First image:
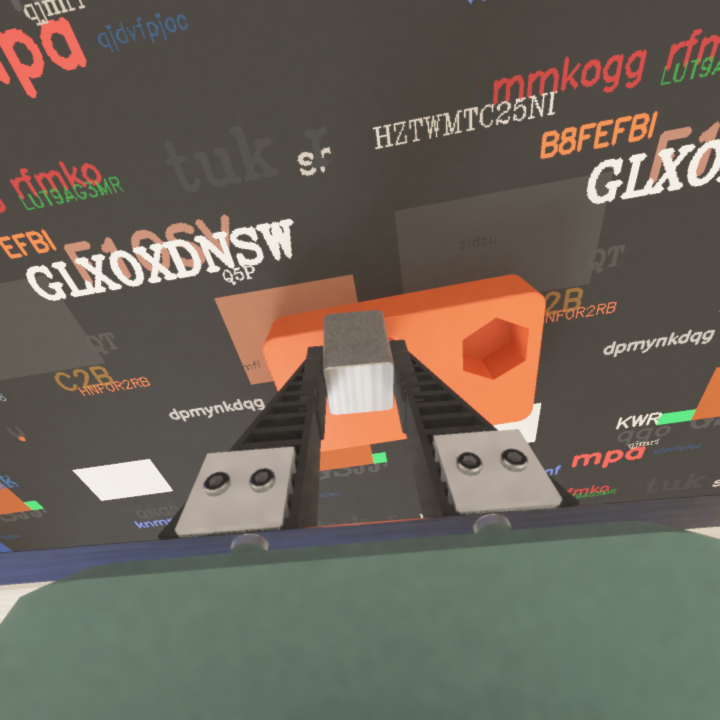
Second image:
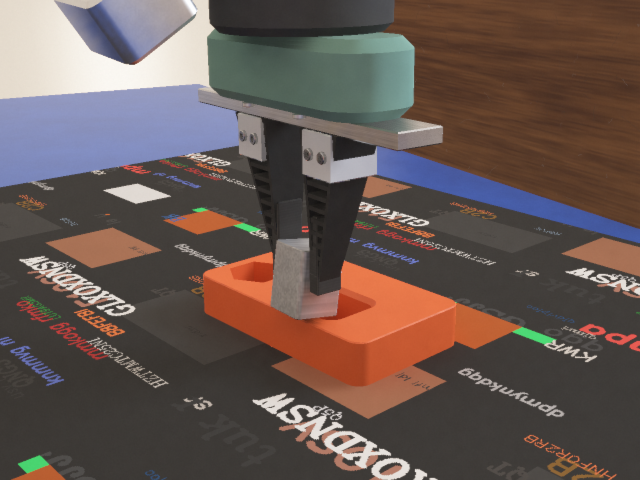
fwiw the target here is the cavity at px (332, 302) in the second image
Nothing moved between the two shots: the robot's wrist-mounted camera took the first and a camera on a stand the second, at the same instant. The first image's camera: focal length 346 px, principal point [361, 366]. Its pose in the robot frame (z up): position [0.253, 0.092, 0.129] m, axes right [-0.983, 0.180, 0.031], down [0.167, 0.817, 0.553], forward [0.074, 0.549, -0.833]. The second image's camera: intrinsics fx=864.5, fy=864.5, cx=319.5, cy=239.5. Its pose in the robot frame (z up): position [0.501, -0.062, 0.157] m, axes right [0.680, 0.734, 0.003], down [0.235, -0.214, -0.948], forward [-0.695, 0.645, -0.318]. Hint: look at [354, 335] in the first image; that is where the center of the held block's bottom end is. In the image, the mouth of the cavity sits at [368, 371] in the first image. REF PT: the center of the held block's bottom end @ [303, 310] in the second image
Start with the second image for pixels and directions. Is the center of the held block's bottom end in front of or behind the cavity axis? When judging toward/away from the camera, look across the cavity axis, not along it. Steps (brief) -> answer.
The second image: leading end at [303, 310], cavity at [332, 302]
The first image: leading end at [354, 335], cavity at [368, 371]
Let g be the gap along the axis, d the offset away from the second image's camera, and s the offset to the right in the second image
s ≈ -11.8 mm
In the second image it looks -3.5 mm out along the axis: 0.92 g + 0.39 d + 0.01 s = -3.5
In the first image it looks -3.6 mm across the axis (right is positive): 0.8 d - 0.6 s = -3.6
Solving: g = 2.0 mm, d = -13.4 mm
Answer: In front
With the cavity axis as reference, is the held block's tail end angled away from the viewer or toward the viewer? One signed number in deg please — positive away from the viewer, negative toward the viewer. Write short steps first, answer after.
If it were straight, the held block would be seen about 67° from end-on
It's seen about 74° from end-on
Its tail end leans 74 - 67 = 7° away from the viewer, so its leading end points toward the viewer
Answer: +7
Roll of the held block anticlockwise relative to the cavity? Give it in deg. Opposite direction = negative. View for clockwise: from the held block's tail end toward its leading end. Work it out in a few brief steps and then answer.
Across its leading end, its midline runs from [282, 313] to [323, 308]
Matched to the cavity, that would run from [284, 313] to [321, 307]
So it's rolled about 7° clockwise
Answer: -7
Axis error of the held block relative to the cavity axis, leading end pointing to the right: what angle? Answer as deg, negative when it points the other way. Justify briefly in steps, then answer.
Leading end at [303, 310]
20 mm back along its center line: [308, 262]
If it were straight, that would be at [303, 263]
The difference has a component of 5.1 px to the right
At about 2.54 px/mm, that's 5.1 / 2.54 = 2.0 mm
Its tail end leans asin(2.0 / 20) = 6° that way, so its leading end points to the left
Answer: -6
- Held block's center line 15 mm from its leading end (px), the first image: [357, 363]
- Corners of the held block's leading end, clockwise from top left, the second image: [268, 305], [309, 301], [338, 315], [296, 320]
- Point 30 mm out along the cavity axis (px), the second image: [332, 233]
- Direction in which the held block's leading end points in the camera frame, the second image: [-0.10, 0.97, 0.20]
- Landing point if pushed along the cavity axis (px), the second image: [303, 315]
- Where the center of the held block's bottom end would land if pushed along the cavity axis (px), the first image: [354, 333]
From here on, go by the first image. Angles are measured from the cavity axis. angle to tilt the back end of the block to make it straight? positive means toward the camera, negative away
+9°
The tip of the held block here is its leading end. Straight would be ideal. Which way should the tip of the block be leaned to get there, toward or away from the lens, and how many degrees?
Away from the lens, 9°
